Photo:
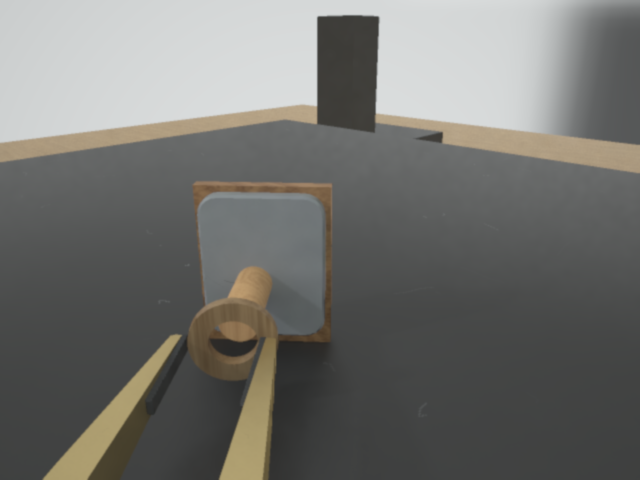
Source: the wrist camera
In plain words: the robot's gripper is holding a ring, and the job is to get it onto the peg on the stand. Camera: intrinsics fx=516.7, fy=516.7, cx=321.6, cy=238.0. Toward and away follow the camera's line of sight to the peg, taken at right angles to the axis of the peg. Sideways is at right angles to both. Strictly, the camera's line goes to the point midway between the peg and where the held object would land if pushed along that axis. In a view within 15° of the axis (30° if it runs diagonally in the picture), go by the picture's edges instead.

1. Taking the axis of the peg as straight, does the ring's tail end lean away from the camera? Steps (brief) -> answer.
Leading end at (234, 336)
10 mm back along its center line: (232, 352)
If it were straight, that would be at (227, 352)
The difference has a component of 1.4 px towards the camera
At about 2.56 px/mm, that's 1.4 / 2.56 = 0.5 mm
Its tail end leans asin(0.5 / 10) = 3° that way, so its leading end points away from the camera
=> no
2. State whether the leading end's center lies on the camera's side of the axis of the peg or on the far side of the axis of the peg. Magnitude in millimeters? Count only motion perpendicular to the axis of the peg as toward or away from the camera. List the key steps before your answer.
Leading end at (234, 336), peg at (238, 323)
Gap along the axis ≈ 5.3 mm
Pushed straight on, it lands at (237, 328)
Its miss has a component of 4.6 px away from the camera
Scale that way ≈ 2.42 px/mm
Offset = 4.6 / 2.42 = 1.9 mm
=> far side, 1.9 mm
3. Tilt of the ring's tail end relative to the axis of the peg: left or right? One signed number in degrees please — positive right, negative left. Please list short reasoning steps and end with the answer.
Leading end at (234, 336)
10 mm back along its center line: (232, 352)
If it were straight, that would be at (227, 352)
The difference has a component of 4.2 px right
At about 3.08 px/mm, that's 4.2 / 3.08 = 1.4 mm
Its tail end leans asin(1.4 / 10) = 8° that way, so its leading end points left
=> 8
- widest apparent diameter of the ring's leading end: 89 px
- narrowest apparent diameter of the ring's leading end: 75 px
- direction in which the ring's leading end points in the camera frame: [-0.09, -0.36, 0.93]
